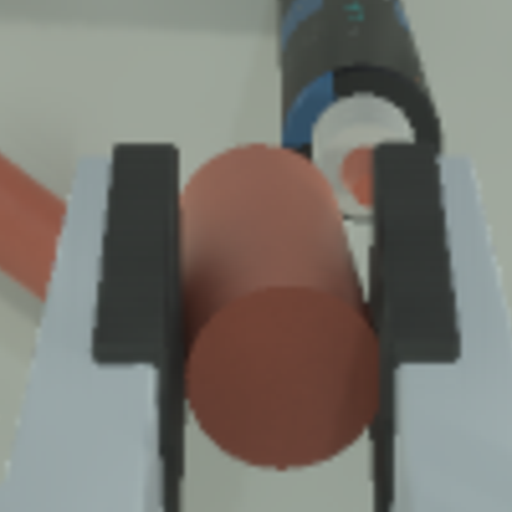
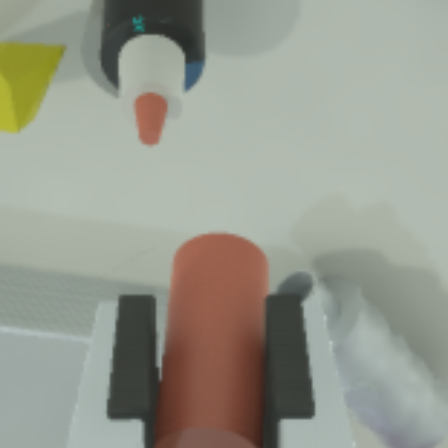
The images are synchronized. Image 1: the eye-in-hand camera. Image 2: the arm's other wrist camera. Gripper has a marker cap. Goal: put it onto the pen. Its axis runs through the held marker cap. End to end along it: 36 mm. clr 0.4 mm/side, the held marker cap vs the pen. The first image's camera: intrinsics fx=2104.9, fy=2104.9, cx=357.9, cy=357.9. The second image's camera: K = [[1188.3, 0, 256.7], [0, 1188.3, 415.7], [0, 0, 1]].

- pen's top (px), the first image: [370, 190]
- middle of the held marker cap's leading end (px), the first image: [257, 222]
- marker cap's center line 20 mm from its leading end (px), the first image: [271, 302]
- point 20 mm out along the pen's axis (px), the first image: [379, 248]
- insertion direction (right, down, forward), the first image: [-0.04, -0.34, 0.94]
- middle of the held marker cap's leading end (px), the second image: [220, 266]
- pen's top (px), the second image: [149, 137]
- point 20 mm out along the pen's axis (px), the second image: [146, 228]
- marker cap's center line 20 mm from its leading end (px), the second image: [213, 368]
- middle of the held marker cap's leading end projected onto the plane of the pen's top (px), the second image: [219, 155]
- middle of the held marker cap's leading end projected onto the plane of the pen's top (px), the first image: [259, 154]
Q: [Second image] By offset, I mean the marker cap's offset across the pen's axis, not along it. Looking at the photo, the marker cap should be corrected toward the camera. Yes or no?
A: Yes
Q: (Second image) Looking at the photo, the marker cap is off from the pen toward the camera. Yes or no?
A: No
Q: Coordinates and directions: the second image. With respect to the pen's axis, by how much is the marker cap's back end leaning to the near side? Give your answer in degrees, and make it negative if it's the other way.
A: 2.4
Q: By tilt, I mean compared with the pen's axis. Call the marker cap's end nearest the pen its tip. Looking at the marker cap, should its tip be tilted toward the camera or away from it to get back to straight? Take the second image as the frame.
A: toward
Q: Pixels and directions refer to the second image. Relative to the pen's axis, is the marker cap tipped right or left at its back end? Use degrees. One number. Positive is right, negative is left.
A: -3.7
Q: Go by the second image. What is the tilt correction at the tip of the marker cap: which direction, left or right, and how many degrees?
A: Left, 3.7°
